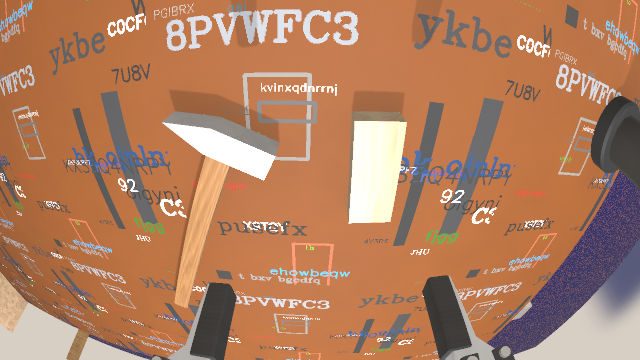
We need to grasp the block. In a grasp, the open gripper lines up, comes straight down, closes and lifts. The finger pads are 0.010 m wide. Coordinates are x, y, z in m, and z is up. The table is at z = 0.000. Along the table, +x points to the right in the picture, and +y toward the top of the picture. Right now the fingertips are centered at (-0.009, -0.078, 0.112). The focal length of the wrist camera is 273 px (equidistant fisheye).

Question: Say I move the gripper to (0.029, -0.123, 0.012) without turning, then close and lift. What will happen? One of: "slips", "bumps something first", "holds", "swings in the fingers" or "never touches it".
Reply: holds

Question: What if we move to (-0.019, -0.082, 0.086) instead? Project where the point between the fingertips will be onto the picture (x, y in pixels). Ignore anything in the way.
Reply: (309, 254)

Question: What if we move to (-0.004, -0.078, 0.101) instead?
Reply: (339, 272)
